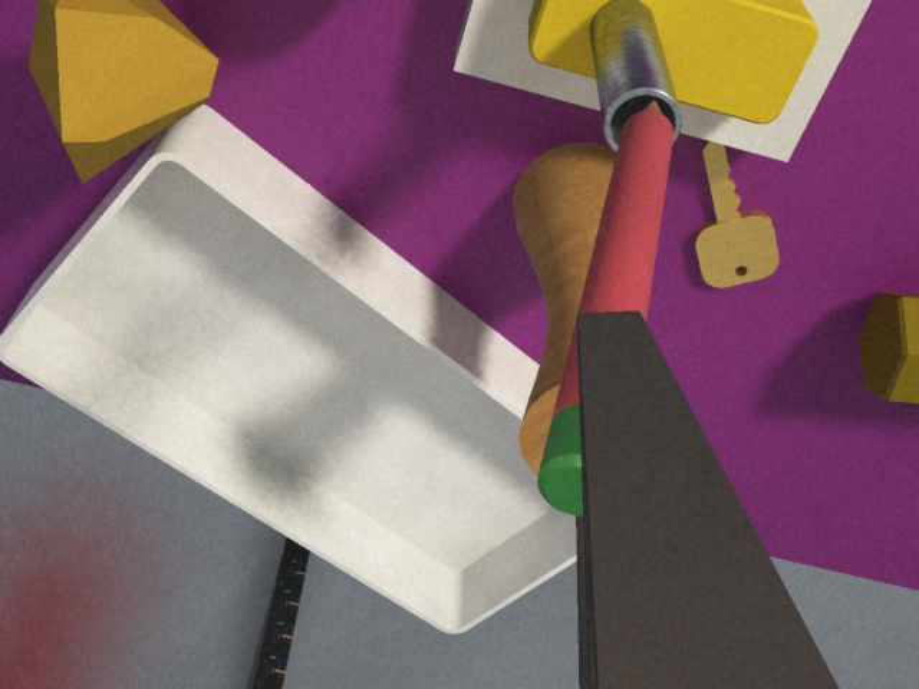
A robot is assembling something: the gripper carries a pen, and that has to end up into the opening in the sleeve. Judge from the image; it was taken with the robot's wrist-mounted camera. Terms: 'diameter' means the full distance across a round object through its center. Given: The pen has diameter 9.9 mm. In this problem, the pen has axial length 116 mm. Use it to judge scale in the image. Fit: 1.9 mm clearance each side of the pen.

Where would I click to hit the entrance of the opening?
(642, 125)
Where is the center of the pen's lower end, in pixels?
(653, 103)
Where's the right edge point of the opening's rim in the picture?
(675, 116)
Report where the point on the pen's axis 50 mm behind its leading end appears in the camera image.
(630, 221)
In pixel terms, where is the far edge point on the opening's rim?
(649, 153)
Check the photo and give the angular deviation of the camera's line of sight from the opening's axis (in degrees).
27 degrees
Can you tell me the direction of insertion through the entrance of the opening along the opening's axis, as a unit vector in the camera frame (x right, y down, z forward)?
[0.04, -0.61, 0.79]
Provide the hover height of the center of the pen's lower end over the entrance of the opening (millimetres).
3.1 mm
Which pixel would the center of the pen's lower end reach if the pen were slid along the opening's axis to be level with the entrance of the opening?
(652, 96)
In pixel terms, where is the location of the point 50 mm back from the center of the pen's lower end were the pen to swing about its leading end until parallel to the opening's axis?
(685, 232)
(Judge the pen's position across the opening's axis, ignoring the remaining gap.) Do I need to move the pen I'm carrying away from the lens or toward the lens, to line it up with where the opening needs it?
I need to move it away from the lens.
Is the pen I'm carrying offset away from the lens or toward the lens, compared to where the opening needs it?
It's offset toward the lens.
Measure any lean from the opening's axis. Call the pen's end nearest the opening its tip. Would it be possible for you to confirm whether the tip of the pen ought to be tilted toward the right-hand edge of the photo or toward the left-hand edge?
It ought to be tilted toward the left-hand edge.
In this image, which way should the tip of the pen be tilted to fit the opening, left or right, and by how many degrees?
Left, 9 degrees
